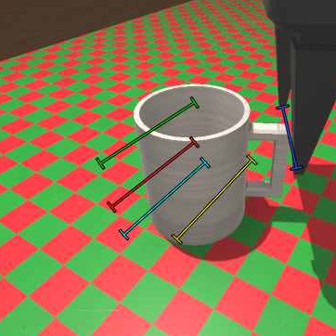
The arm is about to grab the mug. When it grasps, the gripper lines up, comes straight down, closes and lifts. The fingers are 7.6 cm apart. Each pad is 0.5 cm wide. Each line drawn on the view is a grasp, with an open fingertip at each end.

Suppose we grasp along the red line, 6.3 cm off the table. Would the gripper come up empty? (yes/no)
no
